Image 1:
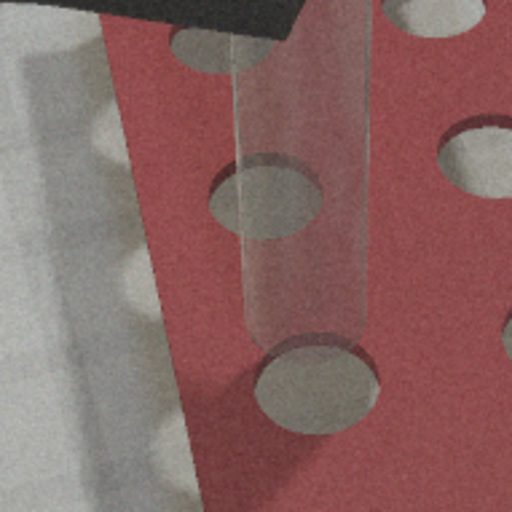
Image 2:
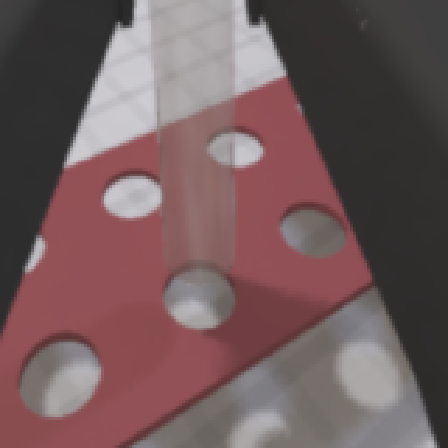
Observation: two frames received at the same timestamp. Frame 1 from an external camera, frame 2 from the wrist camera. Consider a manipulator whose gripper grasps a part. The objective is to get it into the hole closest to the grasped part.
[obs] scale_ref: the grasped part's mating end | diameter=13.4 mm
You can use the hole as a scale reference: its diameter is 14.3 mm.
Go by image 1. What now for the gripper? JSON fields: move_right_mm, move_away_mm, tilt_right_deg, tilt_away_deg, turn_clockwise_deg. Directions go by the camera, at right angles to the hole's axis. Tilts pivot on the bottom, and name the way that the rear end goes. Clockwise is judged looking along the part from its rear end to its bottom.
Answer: {"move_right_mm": 1.0, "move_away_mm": -0.3, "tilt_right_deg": -1, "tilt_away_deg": 0, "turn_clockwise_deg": 0}

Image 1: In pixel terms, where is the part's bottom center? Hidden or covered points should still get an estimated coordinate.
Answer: (305, 320)

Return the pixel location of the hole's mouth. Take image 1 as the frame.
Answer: (316, 382)

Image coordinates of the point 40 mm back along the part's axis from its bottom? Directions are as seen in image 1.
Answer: (301, 56)

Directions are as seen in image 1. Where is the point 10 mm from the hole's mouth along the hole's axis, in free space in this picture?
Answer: (315, 327)

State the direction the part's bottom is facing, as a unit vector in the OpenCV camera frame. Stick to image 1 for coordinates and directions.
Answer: [0.02, 0.72, 0.69]

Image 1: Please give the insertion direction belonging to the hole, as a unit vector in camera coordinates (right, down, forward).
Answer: [0.04, 0.72, 0.70]

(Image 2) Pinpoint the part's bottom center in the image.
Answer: (199, 256)

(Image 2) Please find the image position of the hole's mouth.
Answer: (199, 292)

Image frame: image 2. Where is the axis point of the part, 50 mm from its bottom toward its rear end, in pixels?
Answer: (192, 27)

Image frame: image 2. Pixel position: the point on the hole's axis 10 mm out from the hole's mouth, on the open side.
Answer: (199, 255)

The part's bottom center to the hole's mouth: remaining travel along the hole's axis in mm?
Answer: 10.9 mm

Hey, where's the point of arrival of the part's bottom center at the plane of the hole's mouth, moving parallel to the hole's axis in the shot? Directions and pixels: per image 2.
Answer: (200, 297)

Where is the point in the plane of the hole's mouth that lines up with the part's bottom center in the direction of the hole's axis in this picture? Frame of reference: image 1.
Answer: (307, 380)

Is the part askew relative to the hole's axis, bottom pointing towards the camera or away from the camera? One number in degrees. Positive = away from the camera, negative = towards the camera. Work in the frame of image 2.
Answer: 0
